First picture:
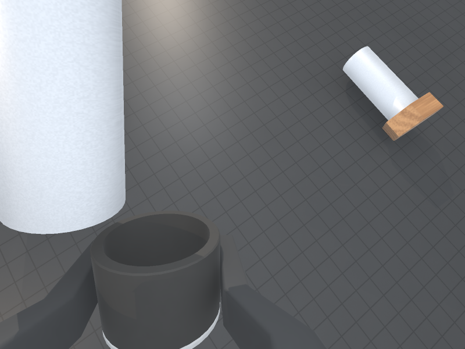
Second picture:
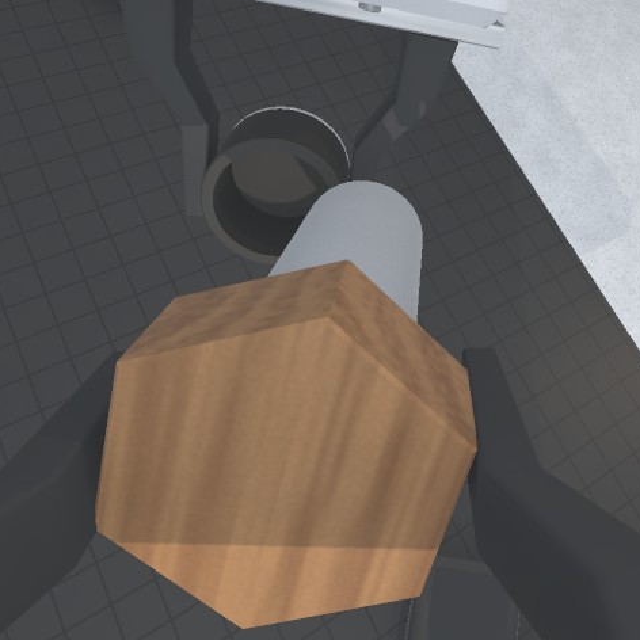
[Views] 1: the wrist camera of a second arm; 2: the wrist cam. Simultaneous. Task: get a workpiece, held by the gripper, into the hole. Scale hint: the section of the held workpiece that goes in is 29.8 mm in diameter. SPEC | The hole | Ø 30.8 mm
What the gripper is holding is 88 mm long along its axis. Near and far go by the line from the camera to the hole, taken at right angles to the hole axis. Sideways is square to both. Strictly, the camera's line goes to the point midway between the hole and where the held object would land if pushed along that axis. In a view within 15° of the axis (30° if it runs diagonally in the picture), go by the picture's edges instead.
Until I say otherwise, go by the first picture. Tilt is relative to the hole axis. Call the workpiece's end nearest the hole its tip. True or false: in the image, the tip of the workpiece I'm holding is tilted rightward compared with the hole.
False
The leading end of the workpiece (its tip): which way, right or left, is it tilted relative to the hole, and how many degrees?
Left, 3.7°
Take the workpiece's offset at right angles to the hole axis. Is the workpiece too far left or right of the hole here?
left
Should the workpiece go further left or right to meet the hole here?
right
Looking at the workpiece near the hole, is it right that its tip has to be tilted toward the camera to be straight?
Yes
